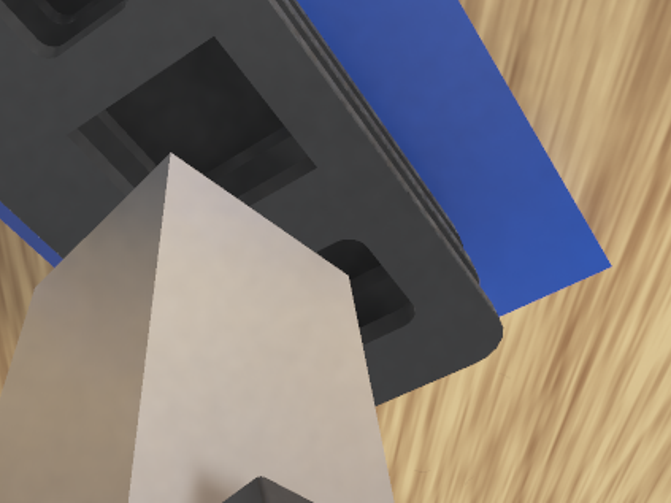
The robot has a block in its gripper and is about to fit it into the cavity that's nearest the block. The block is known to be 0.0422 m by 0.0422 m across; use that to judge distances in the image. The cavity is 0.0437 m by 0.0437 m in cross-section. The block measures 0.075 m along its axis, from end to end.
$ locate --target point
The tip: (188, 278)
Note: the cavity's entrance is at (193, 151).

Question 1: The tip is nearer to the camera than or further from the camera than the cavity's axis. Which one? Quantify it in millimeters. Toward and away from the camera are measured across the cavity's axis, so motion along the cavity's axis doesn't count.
0.4 mm further

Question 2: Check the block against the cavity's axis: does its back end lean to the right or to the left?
left

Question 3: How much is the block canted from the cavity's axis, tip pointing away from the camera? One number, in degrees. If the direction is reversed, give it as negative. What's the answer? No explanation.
-2

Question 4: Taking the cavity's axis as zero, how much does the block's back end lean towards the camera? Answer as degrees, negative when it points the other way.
-2

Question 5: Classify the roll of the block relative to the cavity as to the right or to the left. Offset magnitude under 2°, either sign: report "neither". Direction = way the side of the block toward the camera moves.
left

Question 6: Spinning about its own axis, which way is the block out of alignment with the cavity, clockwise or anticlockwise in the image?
It's out anticlockwise.
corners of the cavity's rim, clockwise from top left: (66, 135), (214, 35), (317, 167), (176, 247)
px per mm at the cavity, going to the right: 4.1
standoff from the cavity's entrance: 43.5 mm
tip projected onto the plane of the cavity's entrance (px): (191, 153)
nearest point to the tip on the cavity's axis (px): (191, 276)
